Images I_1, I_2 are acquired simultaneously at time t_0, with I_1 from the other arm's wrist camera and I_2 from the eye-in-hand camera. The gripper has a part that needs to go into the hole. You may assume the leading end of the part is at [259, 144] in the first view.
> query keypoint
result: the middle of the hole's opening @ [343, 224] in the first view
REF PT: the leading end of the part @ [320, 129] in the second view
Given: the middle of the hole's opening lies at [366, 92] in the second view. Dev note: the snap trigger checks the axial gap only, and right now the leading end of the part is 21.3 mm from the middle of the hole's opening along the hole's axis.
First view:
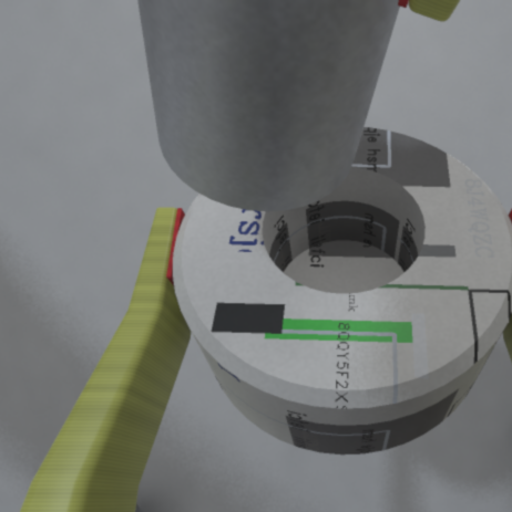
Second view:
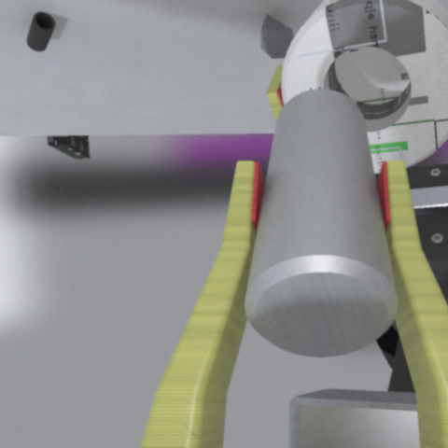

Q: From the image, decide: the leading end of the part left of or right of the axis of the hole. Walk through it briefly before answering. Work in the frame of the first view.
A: Tip at [259, 144], hole at [343, 224]
Gap along the axis ≈ 21.3 mm
Pushed straight in, it lands at [275, 231]
Its miss has a component of 68.9 px left
Scale that way ≈ 5.32 px/mm
Offset = 68.9 / 5.32 = 13.0 mm
Answer: left
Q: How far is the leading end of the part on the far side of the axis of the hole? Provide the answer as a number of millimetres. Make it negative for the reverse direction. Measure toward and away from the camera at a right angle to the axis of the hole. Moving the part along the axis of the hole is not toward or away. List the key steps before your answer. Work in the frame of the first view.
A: The first view: tip at [259, 144], hole at [343, 224]
The second view: tip at [320, 129], hole at [366, 92]
Let g be the gap along the axis, d the offset away from the first view's camera, and s the offset to the right in the first view
s ≈ -13.0 mm
In the first view it looks 12.3 mm out along the axis: 0.63 g + 0.77 d + 0.08 s = 12.3
In the second view it looks 15.0 mm out along the axis: 0.39 g - 0.77 d - 0.5 s = 15.0
Solving: g = 21.4 mm, d = -0.2 mm
Answer: -0.2
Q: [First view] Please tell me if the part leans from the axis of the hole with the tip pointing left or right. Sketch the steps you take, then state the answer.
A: Tip at [259, 144]
20 mm back along its center line: [269, 24]
If it were straight, that would be at [237, 17]
The difference has a component of 31.2 px right
At about 8.34 px/mm, that's 31.2 / 8.34 = 3.7 mm
Its tail end leans asin(3.7 / 20) = 11° that way, so its tip points left
Answer: left
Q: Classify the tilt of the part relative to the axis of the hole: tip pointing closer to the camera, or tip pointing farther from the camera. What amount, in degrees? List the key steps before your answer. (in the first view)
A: If it were straight, the part would be seen about 49° from end-on
It's seen about 45° from end-on
Its tail end leans 49 - 45 = 4° closer to the camera, so its tip points farther from the camera
Answer: 4° farther
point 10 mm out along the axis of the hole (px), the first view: [343, 187]
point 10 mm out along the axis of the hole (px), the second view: [362, 104]
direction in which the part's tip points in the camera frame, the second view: [0.00, -0.63, 0.77]
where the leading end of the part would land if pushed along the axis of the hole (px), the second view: [332, 102]
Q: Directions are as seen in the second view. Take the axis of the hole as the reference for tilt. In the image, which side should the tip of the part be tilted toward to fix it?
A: Right
